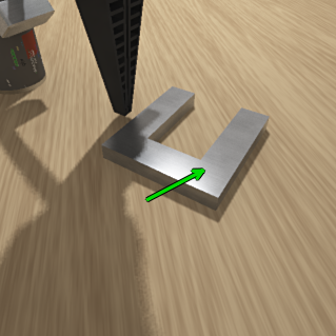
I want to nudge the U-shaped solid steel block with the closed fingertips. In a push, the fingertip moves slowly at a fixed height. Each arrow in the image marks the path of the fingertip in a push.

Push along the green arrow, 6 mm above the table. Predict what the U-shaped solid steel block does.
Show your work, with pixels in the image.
The push goes from (147, 199) to (202, 170).
In the image, it goes mostly right.
The center of mass is at (185, 141).
The push's line passes below the center of mass.
Pushing right, below the center of mass, turns it counterclockwise.
Answer: It slides, and turns counterclockwise by about 15° (seen from above).
